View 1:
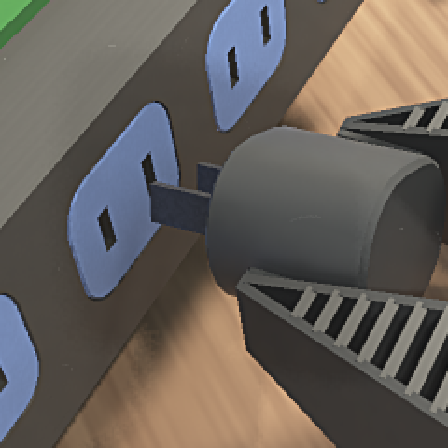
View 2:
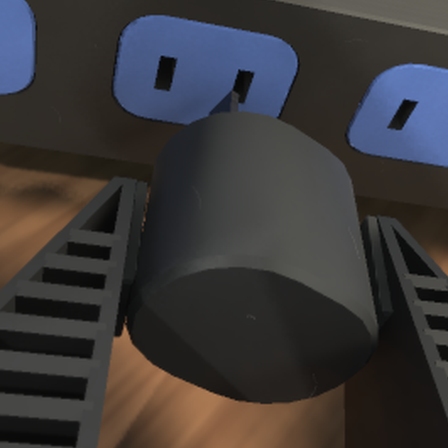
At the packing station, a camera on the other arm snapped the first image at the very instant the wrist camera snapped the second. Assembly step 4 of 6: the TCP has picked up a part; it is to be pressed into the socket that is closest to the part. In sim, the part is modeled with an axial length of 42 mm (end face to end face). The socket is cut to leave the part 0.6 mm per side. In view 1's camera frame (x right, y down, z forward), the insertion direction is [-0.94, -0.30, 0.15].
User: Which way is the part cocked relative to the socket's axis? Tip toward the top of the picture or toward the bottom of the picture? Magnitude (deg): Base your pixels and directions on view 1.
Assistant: 3° down
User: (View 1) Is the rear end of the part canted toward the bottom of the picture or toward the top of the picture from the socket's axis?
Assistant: Up
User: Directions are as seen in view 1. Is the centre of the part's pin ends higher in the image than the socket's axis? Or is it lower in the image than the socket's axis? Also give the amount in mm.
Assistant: 4 mm higher
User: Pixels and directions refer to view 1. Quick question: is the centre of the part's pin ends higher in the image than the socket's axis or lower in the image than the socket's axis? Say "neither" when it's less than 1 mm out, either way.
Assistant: Higher
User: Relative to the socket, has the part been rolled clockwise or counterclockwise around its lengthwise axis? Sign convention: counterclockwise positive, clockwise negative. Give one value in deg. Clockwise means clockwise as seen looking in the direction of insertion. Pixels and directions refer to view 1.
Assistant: -25
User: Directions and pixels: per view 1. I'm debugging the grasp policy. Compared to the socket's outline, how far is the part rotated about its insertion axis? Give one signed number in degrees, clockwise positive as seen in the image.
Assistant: 25°
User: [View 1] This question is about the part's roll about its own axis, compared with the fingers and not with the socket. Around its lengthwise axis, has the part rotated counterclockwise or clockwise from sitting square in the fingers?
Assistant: Clockwise
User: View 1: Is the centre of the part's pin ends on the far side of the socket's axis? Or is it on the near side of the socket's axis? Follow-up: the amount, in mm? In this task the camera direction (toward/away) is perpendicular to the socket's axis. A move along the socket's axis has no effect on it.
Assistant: 11 mm to the far side
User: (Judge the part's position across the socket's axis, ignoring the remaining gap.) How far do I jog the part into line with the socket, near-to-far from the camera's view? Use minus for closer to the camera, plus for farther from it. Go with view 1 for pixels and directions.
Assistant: -11 mm
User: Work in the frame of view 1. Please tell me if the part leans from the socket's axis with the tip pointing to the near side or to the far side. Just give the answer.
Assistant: Far side
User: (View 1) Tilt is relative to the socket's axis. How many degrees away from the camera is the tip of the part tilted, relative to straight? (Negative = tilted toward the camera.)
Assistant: 8°
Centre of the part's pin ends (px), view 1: (175, 190)
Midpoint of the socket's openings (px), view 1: (128, 201)
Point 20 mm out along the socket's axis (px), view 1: (248, 238)
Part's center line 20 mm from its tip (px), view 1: (283, 216)
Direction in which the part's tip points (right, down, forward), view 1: [-0.93, -0.24, 0.29]
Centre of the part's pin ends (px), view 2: (252, 121)
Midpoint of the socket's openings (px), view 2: (203, 80)
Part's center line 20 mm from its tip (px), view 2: (253, 207)
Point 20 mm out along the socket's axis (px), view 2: (197, 177)
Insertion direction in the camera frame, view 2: [-0.01, -0.69, 0.73]
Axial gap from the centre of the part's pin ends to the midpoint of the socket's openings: 2 mm
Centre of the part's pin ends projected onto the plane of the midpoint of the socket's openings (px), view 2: (252, 114)
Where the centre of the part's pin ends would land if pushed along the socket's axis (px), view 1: (166, 187)
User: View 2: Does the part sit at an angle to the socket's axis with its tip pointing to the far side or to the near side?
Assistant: Far side
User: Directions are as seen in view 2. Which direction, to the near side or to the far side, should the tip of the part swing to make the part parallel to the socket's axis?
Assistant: Near side
